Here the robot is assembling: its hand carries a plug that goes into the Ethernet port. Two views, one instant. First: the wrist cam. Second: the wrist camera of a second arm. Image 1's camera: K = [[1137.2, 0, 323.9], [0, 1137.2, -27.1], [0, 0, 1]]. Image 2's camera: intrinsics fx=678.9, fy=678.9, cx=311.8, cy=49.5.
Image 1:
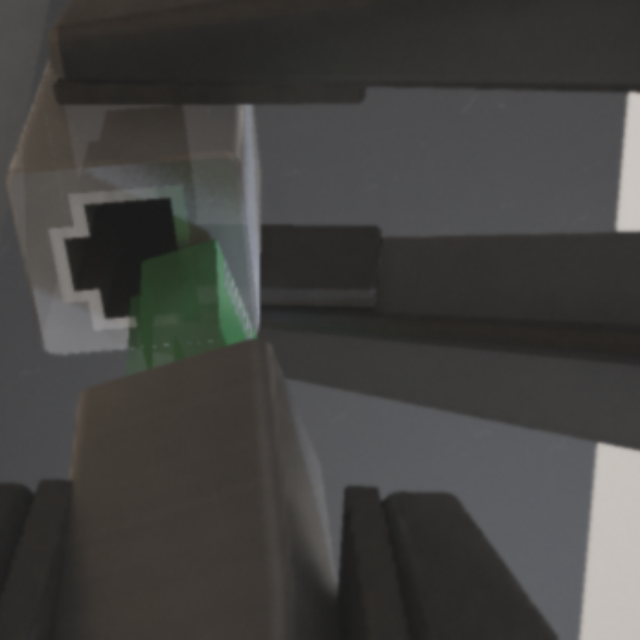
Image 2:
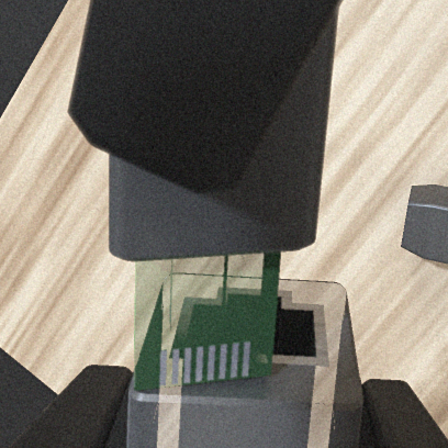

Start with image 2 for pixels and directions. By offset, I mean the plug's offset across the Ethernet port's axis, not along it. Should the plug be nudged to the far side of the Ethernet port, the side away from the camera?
Yes

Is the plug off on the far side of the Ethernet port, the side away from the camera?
No

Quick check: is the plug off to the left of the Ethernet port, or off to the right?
It's off to the left.

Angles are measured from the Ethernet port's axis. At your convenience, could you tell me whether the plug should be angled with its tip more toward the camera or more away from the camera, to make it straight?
Toward

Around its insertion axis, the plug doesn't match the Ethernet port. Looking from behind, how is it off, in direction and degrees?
Counter-clockwise by 12°

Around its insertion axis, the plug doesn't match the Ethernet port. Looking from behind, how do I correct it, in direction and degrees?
Clockwise by 12°

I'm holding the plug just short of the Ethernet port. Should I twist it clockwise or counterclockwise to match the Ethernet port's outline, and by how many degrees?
Clockwise, 12 degrees.
